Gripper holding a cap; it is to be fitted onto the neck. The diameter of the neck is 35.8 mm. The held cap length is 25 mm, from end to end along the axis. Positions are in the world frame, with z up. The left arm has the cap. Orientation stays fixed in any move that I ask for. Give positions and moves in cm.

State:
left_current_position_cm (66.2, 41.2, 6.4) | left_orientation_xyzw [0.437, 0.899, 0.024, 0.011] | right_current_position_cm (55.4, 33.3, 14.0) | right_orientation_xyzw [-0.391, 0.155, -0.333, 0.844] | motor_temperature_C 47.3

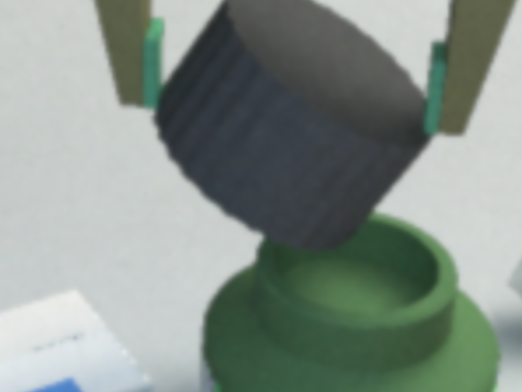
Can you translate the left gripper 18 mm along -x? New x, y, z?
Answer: (64.4, 41.2, 6.4)
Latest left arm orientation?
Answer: [0.437, 0.899, 0.024, 0.011]
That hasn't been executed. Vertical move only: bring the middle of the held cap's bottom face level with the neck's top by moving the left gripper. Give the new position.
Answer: (66.2, 41.2, 5.0)
